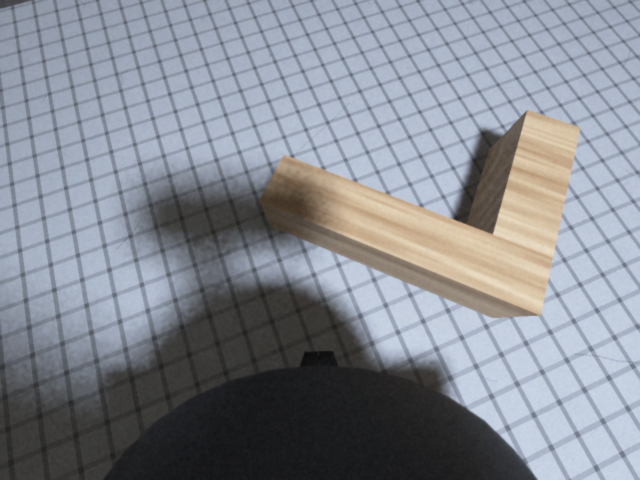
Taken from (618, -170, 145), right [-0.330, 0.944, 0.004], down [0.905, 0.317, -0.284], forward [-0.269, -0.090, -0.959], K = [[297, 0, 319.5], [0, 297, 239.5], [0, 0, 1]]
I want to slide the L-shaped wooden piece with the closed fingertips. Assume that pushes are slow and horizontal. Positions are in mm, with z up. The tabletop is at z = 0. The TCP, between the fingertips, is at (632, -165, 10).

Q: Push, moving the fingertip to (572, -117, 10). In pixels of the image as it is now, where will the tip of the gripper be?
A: (460, 268)

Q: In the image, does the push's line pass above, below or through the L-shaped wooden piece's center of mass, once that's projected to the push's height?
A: Below it

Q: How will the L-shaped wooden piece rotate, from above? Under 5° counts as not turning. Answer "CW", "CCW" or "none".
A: CCW

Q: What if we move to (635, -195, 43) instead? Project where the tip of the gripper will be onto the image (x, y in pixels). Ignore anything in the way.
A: (226, 351)

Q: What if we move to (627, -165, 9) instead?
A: (321, 351)

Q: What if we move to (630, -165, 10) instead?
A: (320, 359)

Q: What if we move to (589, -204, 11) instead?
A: (270, 241)

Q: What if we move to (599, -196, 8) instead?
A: (278, 267)
